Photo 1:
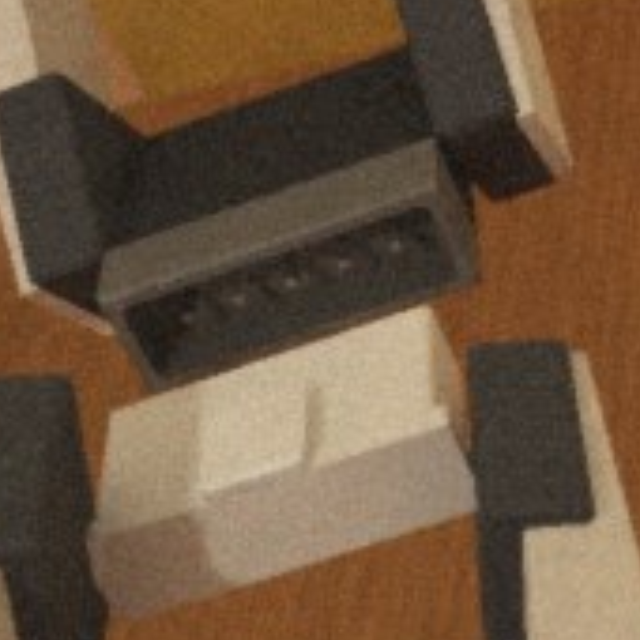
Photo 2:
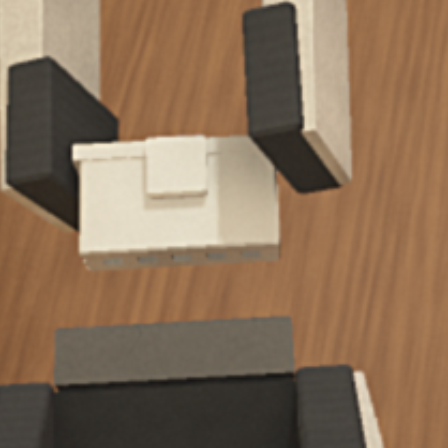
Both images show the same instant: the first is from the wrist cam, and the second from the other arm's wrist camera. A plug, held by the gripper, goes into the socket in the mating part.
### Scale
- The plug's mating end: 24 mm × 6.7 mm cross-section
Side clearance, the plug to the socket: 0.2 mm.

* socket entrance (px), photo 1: (290, 293)
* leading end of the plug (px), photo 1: (285, 392)
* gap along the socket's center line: 9.7 mm
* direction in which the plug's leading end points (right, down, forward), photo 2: [0.05, 0.94, -0.32]
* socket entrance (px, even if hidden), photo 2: (176, 332)
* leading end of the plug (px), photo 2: (182, 257)
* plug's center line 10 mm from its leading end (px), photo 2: (179, 182)

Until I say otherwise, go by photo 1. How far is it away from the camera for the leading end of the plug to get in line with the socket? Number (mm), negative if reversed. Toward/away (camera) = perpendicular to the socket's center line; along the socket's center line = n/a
-1.7

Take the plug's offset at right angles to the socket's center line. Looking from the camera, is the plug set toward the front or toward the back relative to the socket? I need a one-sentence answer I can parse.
It is set toward the back.
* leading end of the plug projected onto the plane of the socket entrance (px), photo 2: (184, 335)
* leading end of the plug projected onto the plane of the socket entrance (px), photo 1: (288, 312)
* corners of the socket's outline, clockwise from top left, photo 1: (118, 309), (427, 203), (461, 277), (159, 380)
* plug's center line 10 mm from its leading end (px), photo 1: (282, 485)
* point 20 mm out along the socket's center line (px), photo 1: (283, 467)
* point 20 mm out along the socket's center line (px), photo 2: (172, 175)

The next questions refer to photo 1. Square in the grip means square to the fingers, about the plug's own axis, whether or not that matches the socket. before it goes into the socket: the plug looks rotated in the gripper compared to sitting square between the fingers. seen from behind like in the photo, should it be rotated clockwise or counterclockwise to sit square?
clockwise

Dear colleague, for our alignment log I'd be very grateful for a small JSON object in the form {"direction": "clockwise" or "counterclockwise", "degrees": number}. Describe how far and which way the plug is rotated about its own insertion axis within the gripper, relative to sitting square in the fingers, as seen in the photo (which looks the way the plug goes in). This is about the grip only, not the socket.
{"direction": "counterclockwise", "degrees": 18}
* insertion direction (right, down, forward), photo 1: [-0.07, -0.50, 0.86]

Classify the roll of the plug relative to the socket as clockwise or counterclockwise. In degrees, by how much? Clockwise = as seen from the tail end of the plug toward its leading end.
0 deg
